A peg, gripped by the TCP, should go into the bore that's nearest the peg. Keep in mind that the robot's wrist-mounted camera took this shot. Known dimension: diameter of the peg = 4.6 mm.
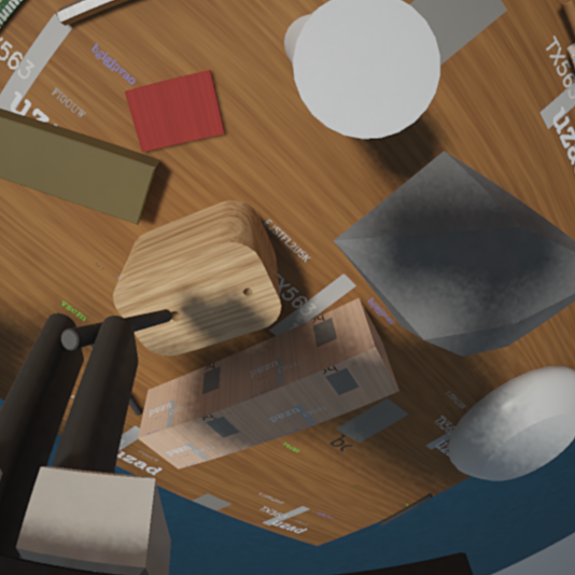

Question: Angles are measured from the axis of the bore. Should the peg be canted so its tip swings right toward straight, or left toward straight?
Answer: Left
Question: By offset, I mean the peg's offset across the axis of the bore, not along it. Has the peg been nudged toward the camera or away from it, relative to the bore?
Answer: Toward it
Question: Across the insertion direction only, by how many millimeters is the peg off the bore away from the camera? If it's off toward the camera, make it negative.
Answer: -8.2 mm
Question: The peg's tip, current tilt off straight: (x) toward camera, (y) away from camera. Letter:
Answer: y
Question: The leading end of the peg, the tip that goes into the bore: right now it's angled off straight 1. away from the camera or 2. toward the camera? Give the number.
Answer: 1
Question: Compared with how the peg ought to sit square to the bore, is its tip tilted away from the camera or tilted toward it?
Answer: Away from the camera
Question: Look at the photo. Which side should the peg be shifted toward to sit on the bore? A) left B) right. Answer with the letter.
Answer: B
